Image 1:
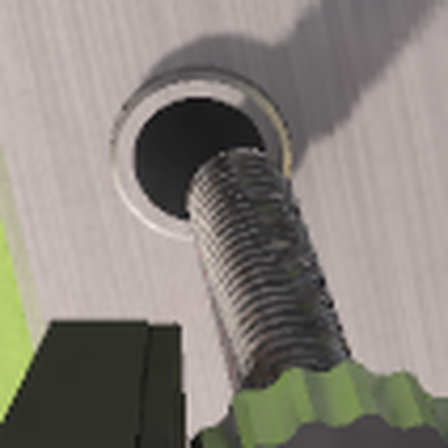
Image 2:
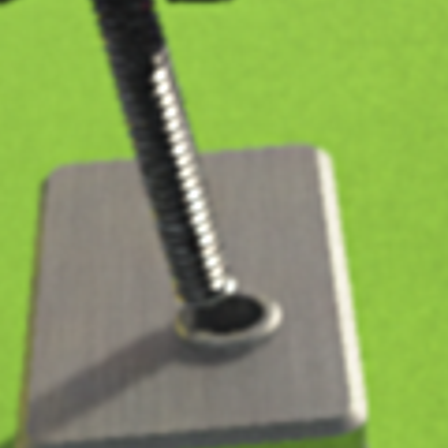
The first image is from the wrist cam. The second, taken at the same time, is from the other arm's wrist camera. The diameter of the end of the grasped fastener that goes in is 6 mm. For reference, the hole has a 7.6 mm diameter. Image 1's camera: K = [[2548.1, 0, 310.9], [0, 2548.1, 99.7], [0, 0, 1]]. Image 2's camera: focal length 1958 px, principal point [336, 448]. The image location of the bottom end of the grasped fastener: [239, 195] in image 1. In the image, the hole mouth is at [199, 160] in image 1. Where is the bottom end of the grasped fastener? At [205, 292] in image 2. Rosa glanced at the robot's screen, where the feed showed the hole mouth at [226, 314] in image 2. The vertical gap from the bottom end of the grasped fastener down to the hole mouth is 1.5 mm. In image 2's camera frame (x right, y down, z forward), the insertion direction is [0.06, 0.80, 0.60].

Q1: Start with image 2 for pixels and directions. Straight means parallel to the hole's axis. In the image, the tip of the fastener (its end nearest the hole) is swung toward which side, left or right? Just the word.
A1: right

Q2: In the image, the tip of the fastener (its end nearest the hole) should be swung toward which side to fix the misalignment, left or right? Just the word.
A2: left

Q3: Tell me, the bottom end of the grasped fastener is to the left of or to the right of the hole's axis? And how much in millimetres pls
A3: left, 1.9 mm

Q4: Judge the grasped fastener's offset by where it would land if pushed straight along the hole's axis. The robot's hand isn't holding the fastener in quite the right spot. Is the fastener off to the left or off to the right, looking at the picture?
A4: It's off to the left.

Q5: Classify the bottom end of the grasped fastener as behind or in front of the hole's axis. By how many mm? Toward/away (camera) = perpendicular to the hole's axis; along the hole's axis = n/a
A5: behind, 2.0 mm

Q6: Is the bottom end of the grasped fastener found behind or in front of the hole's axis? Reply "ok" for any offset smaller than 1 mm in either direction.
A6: behind

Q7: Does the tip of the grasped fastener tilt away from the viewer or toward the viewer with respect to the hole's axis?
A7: toward

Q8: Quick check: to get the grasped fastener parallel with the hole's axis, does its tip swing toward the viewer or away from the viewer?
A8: away
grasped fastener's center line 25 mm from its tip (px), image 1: [297, 391]
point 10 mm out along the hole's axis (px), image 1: [189, 226]
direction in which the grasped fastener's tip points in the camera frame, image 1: [-0.13, -0.33, 0.93]
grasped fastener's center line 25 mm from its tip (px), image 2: [139, 59]
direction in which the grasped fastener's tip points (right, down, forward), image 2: [0.20, 0.79, 0.57]
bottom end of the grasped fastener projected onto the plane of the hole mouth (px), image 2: [206, 305]
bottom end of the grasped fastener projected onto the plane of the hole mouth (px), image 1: [240, 186]
